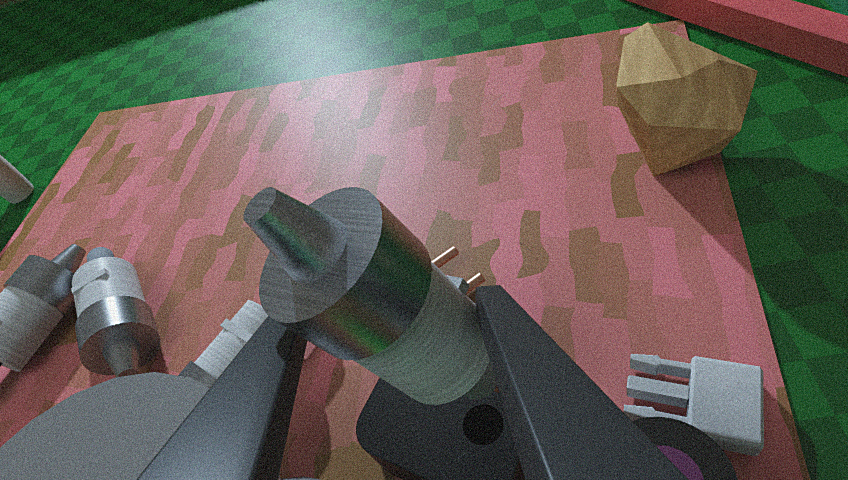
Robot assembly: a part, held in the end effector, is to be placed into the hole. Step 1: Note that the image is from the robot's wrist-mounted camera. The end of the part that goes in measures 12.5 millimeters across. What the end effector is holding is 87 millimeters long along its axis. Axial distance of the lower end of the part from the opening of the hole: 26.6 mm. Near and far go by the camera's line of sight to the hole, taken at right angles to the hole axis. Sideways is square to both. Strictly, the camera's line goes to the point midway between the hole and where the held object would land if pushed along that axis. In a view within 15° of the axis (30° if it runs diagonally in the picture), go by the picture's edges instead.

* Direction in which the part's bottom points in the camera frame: [0.54, 0.53, 0.65]
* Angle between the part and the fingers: 69°
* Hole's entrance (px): (482, 424)

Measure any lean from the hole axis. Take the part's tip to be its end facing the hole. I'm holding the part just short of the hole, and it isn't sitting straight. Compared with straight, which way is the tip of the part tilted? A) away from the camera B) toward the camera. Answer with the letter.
B

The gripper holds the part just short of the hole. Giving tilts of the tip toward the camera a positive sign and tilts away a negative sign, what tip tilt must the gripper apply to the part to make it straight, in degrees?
-7°
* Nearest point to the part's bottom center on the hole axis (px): (466, 390)
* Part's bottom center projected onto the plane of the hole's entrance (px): (496, 414)
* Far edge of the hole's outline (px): (474, 406)
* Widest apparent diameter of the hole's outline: 42 px
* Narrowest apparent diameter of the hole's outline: 40 px
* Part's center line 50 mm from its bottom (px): (377, 298)

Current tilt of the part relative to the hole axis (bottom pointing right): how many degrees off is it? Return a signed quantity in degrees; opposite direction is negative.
16

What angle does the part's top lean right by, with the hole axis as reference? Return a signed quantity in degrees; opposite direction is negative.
-16
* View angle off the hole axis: 22°
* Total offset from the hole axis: 5 mm
